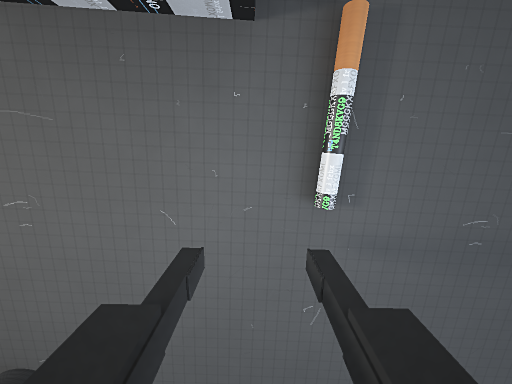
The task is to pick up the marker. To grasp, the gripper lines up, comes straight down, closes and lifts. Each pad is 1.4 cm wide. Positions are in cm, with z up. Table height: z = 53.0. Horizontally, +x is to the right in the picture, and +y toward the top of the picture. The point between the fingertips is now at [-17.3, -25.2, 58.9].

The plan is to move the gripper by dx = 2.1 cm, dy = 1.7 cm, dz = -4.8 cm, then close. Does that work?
No

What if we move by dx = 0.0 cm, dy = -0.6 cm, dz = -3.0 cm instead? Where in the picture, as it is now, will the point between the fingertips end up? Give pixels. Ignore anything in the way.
[256, 244]

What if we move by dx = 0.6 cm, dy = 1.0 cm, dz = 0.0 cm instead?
[266, 243]

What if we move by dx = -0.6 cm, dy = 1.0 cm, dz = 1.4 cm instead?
[243, 255]
